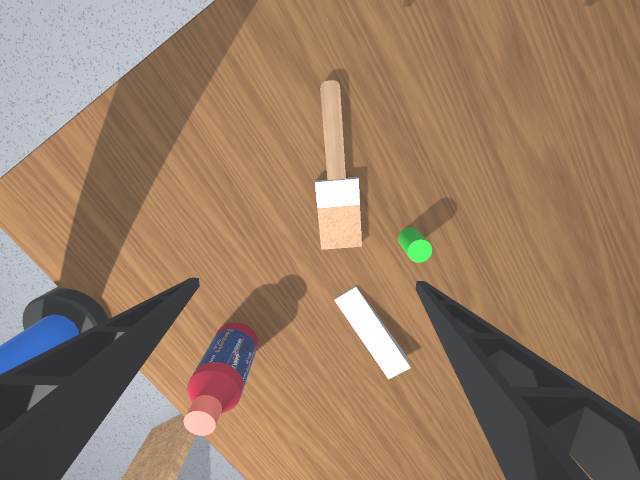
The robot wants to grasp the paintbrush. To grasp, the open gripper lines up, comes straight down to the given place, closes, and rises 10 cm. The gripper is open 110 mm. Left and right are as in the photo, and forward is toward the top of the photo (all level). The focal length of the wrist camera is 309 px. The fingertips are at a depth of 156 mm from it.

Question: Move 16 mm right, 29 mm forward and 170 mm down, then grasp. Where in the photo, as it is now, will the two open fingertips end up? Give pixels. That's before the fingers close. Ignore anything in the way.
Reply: (278, 181) and (388, 182)

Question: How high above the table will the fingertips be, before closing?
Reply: 7 mm

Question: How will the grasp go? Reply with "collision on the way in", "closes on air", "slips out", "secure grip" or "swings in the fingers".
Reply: secure grip
